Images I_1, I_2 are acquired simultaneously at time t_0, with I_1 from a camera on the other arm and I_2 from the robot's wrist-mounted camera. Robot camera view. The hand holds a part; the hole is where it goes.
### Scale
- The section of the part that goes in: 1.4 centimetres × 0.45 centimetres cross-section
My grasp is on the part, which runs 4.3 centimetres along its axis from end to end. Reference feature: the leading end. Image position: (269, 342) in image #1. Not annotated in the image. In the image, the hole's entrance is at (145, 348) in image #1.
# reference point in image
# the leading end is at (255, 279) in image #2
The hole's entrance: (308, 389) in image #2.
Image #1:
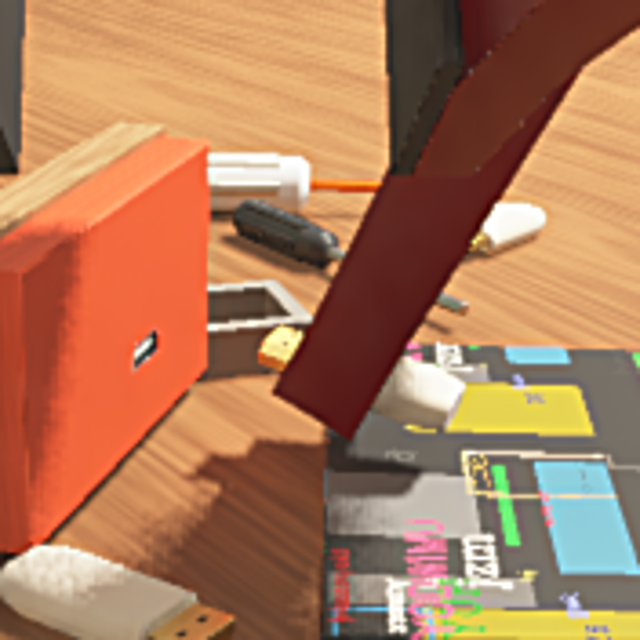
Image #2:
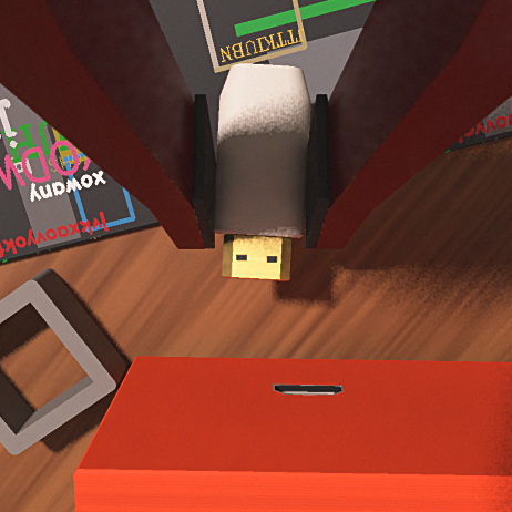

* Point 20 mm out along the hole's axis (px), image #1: (233, 361)
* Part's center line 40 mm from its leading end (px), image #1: (441, 403)
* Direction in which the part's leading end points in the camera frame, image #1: [-0.91, -0.31, 0.29]
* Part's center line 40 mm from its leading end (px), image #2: (266, 84)
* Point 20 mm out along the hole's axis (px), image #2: (311, 299)
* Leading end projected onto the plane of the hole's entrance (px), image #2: (253, 390)
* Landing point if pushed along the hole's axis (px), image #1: (165, 328)
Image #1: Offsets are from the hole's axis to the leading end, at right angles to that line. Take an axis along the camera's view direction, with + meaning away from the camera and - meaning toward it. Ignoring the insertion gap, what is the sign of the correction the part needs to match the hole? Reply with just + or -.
-
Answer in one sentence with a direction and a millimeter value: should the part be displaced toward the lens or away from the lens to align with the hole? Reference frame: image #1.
It should be displaced 11 mm toward the lens.
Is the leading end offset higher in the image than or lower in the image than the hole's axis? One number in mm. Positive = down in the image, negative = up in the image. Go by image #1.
-5
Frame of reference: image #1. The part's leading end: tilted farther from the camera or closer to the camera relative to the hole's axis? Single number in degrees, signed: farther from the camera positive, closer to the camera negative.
-2.4
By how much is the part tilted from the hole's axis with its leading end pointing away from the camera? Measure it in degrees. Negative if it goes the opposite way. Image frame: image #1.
-2.4
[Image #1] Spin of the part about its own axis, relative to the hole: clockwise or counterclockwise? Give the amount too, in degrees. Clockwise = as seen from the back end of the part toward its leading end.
Counterclockwise, 0.3 degrees
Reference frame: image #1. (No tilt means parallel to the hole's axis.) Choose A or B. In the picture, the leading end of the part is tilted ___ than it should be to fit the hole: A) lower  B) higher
B
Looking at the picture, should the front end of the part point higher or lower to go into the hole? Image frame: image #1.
lower
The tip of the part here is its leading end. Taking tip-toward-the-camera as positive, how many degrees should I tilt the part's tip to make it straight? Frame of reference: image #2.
-11.8 degrees
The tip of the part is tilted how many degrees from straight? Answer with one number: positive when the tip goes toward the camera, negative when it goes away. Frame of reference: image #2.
+11.8°
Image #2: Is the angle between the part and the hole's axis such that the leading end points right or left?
Left
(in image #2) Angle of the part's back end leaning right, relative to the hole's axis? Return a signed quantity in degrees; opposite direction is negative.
1.8
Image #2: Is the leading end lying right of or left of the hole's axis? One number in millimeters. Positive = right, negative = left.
-12
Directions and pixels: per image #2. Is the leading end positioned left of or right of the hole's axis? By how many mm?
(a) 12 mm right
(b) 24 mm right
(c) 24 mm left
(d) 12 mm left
d
